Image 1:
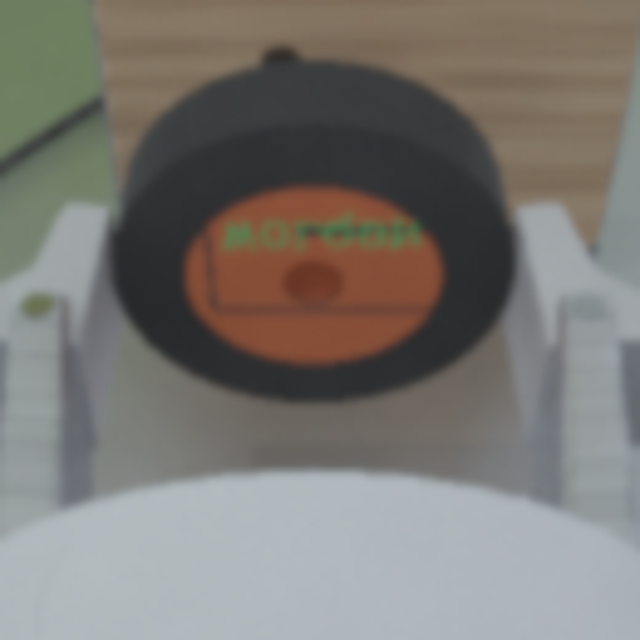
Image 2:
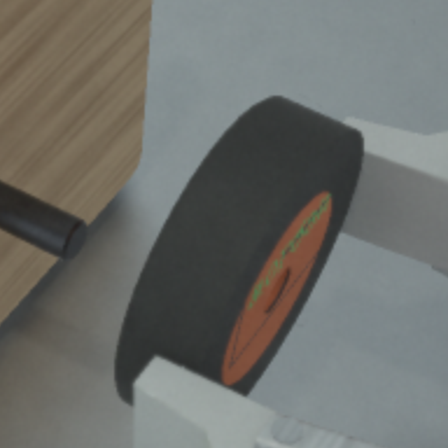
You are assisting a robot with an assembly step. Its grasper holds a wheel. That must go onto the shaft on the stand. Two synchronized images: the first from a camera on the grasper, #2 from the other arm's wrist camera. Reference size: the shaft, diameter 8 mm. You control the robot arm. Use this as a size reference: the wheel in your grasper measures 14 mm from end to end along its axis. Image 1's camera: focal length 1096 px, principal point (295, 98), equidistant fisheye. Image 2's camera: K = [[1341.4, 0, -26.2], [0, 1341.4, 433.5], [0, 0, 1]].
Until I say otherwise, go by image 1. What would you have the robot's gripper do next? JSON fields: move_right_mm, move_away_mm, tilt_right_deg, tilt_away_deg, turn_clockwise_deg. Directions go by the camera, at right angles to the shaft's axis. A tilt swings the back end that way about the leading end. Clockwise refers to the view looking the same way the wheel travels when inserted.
{"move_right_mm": -5.8, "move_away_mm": 4.6, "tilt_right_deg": 0, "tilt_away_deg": -2, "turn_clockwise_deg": 0}
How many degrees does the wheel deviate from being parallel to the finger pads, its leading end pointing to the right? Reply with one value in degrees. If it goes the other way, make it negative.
0
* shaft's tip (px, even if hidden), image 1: (277, 146)
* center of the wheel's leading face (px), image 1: (313, 211)
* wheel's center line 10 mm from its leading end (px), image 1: (313, 260)
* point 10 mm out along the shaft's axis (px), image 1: (276, 184)
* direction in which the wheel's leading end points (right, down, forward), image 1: [0.01, -0.61, 0.79]
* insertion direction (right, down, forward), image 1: [0.01, -0.58, 0.81]
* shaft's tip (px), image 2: (77, 241)
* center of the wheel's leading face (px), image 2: (202, 253)
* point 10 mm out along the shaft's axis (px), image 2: (125, 265)
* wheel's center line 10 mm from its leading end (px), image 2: (254, 279)
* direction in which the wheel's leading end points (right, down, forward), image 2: [-0.81, -0.48, 0.34]
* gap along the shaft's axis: 21.4 mm
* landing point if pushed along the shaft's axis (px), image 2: (96, 203)
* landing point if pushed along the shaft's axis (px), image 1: (313, 125)
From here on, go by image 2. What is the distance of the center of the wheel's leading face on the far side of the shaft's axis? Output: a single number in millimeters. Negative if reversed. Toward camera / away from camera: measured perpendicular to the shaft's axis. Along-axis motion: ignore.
0.3
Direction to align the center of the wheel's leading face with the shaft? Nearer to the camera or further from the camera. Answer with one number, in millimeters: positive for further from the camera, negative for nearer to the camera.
-0.3
